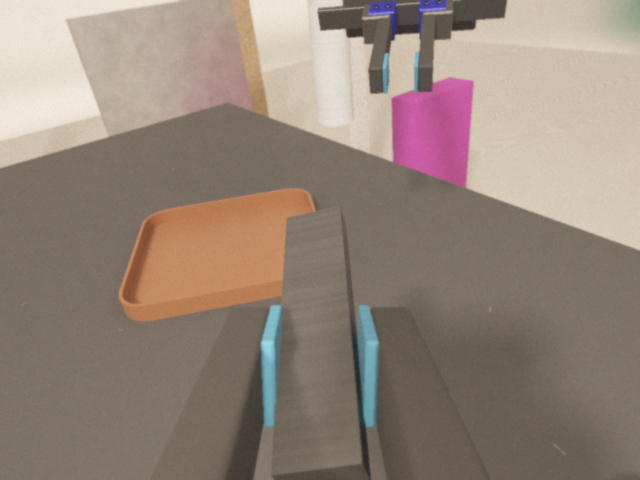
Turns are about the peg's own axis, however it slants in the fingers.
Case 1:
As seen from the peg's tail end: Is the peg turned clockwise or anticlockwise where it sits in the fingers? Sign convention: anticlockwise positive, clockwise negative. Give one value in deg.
15
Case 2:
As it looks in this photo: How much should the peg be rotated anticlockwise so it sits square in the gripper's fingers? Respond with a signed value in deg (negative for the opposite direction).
-15
